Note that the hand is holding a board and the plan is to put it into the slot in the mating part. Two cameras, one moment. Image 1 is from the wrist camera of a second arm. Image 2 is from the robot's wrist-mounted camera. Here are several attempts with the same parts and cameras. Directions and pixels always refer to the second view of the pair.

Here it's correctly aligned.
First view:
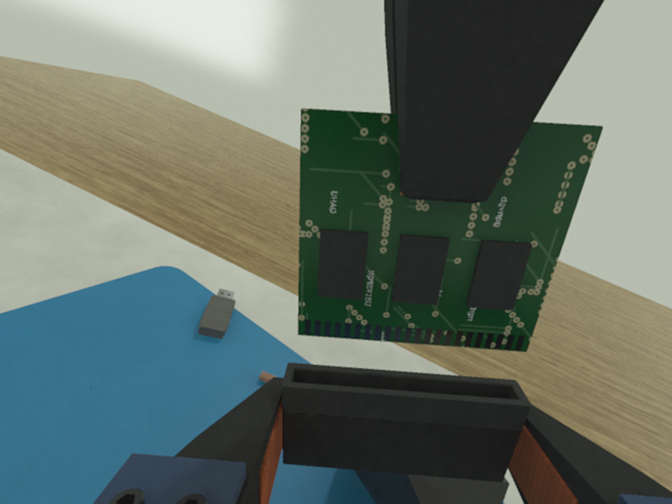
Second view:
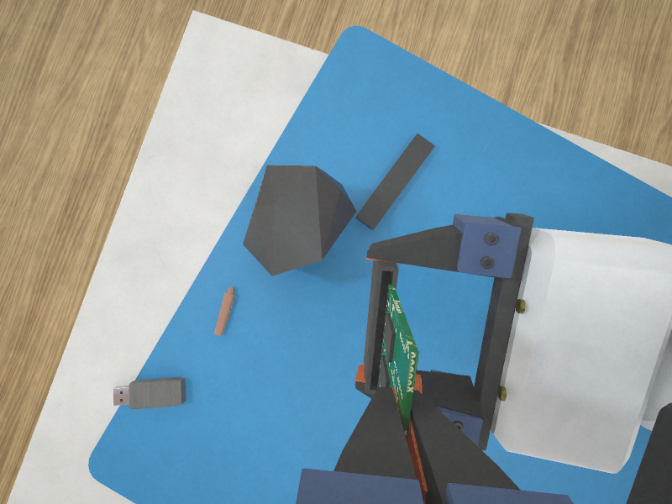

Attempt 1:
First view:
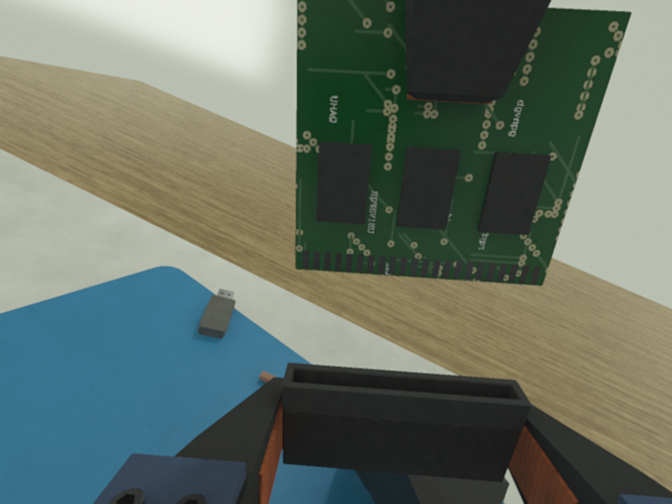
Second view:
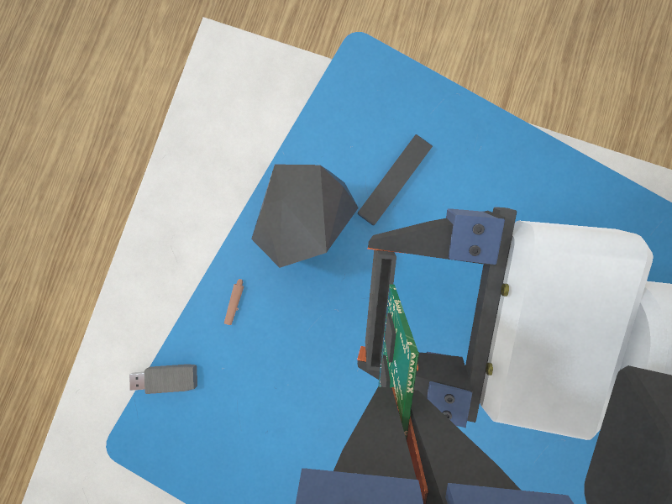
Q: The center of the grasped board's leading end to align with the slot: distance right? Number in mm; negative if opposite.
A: 0.8
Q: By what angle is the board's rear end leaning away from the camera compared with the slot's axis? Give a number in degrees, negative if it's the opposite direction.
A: 0
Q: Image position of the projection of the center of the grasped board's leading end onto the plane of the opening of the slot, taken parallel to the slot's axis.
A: (379, 316)
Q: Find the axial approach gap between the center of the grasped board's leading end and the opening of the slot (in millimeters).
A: 25.4
